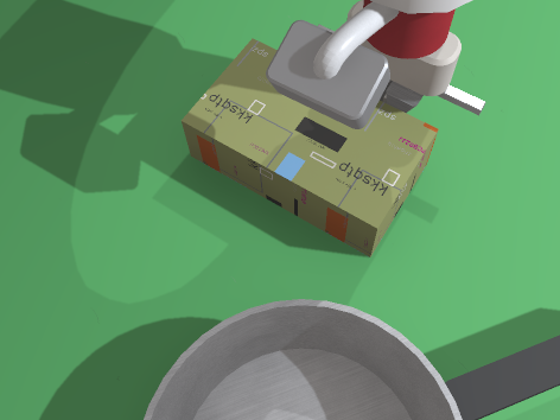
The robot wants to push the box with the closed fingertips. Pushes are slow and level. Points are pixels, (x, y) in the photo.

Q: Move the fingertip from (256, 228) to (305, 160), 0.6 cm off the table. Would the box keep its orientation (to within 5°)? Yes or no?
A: Yes
